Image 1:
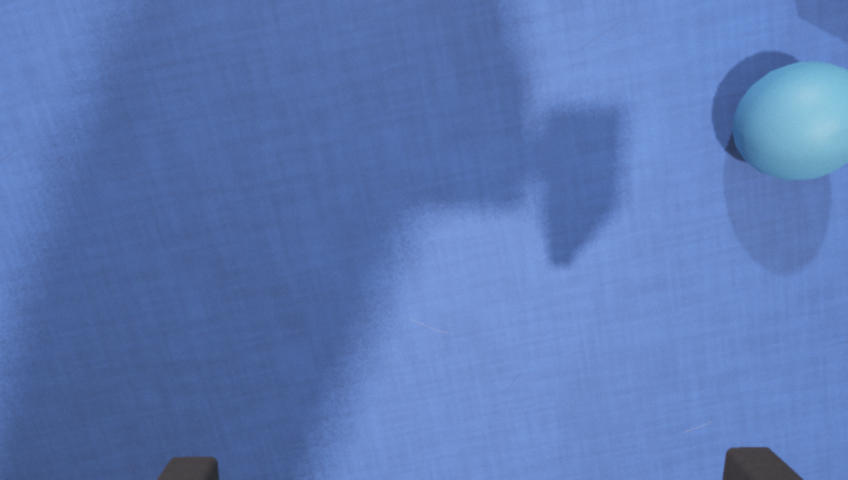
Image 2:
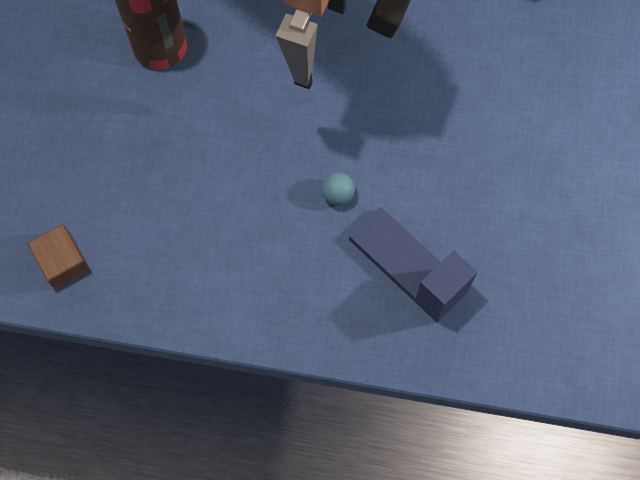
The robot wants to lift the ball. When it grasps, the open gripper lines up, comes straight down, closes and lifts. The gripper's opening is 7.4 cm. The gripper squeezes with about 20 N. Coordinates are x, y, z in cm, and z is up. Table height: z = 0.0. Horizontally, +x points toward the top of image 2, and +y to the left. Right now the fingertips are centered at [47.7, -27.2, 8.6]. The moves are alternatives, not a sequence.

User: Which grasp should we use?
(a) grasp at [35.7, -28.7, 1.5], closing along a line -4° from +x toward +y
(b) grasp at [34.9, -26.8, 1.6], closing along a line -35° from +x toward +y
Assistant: (a)
